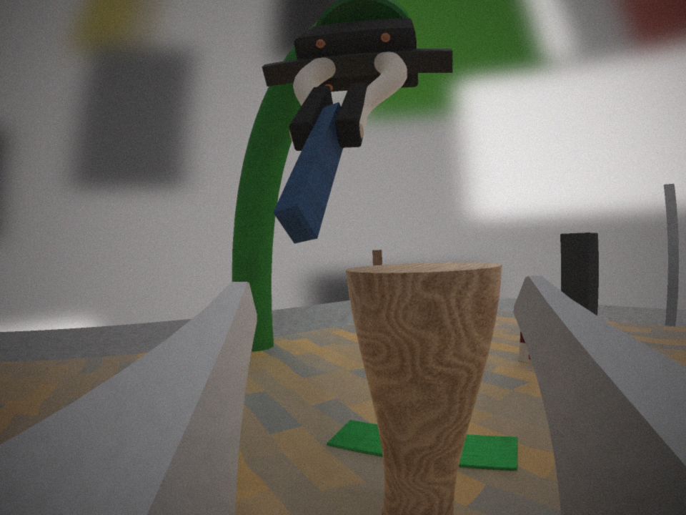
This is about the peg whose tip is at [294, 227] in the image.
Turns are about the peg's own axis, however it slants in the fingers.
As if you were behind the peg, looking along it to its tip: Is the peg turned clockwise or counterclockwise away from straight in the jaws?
clockwise
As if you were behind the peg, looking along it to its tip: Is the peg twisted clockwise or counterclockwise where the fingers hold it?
clockwise
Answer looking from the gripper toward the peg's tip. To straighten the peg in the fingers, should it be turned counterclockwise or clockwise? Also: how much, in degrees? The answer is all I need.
counterclockwise, 15°
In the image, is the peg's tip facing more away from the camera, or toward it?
toward
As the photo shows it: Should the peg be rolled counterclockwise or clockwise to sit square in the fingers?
clockwise
